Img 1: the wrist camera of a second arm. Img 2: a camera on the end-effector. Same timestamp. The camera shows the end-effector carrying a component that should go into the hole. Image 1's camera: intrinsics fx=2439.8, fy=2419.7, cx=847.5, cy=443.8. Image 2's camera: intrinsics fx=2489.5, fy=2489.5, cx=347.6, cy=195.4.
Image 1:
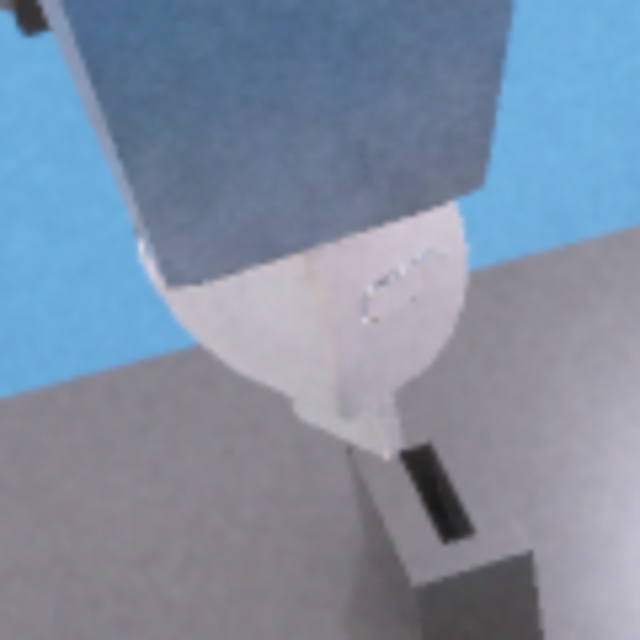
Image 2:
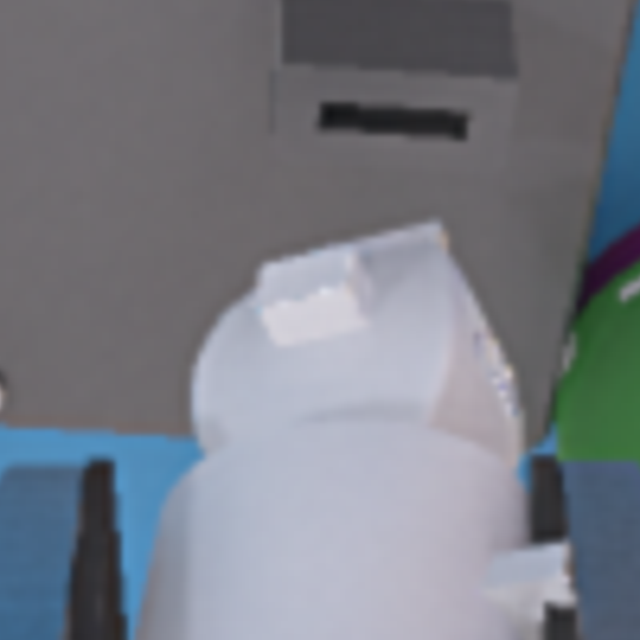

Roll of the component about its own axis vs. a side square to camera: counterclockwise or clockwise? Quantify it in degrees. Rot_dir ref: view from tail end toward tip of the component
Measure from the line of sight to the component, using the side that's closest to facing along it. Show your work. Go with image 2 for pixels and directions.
Across its tip, its midline runs from (321, 257) to (441, 228)
Square to the camera, that would run from (316, 234) to (445, 251)
So it's rolled about 28° counterclockwise
Answer: Counterclockwise, 28°

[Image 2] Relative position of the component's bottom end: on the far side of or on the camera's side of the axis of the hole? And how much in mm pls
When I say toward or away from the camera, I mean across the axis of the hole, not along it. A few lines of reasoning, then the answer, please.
Image 2: tip at (381, 243), hole at (393, 120)
Image 1: tip at (350, 433), hole at (436, 492)
Let g be the gap along the axis, d the offset away from image 2's camera, and s the offset to the right in image 2
s ≈ -1.2 mm
In image 2 it looks 8.5 mm out along the axis: 0.61 g + 0.79 d = 8.5
In image 1 it looks 5.0 mm out along the axis: 0.73 g - 0.23 d - 0.65 s = 5.0
Solving: g = 7.4 mm, d = 5.1 mm
Answer: Far side, 5.1 mm

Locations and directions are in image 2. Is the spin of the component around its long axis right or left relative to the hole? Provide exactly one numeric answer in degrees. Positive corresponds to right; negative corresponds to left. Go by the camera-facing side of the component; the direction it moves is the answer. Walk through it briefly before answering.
Across its tip, its midline runs from (321, 257) to (441, 228)
Matched to the hole, that would run from (316, 234) to (445, 252)
So it's rolled about 28° left
Answer: -28

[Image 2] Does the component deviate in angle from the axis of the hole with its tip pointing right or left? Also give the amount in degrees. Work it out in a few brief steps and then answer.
Tip at (381, 243)
30 mm back along its center line: (336, 571)
If it were straight, that would be at (392, 564)
The difference has a component of 56.1 px left
At about 16.54 px/mm, that's 56.1 / 16.54 = 3.4 mm
Its tail end leans asin(3.4 / 30) = 7° that way, so its tip points right
Answer: Right, 7°

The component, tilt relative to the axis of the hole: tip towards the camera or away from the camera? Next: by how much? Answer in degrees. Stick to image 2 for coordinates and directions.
Towards, 1°
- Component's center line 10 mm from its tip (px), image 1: (319, 315)
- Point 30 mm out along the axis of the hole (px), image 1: (382, 152)
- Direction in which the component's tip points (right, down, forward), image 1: [0.08, 0.78, 0.61]
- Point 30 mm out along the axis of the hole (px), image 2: (406, 417)
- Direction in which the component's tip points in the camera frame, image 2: [0.10, -0.65, 0.75]
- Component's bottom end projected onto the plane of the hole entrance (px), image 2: (378, 177)
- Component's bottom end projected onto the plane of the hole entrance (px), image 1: (364, 509)
